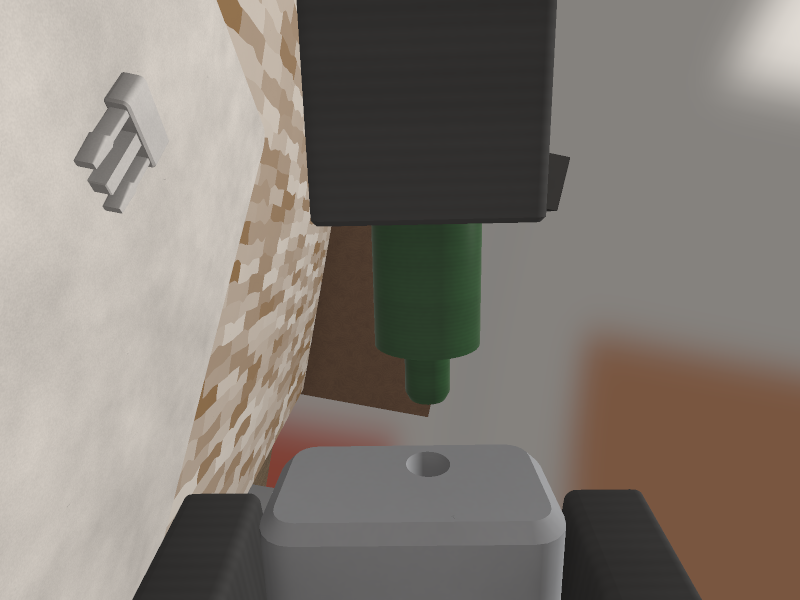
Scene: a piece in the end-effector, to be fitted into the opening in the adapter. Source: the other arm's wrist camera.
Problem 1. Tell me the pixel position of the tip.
(427, 396)
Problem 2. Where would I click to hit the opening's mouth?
(428, 463)
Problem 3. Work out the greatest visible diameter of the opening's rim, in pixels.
44 px
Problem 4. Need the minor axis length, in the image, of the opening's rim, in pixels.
25 px
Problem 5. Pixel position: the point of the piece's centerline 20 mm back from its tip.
(426, 257)
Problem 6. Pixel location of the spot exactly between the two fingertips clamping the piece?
(422, 213)
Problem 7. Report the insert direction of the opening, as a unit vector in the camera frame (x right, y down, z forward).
[0.02, 0.97, 0.24]
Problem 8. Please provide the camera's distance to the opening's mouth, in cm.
7.5 cm
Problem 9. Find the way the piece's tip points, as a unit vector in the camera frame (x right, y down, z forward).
[0.02, 0.97, 0.24]
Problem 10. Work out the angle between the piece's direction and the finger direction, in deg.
0°
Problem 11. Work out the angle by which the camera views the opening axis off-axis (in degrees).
57°
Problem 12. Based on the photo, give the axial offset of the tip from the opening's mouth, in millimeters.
10.8 mm
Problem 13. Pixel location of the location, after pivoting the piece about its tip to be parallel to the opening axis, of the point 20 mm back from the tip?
(426, 257)
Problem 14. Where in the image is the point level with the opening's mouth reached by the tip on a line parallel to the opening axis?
(428, 463)
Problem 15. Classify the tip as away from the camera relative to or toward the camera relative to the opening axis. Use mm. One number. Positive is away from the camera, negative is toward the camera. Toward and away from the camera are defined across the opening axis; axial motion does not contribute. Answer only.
0.0
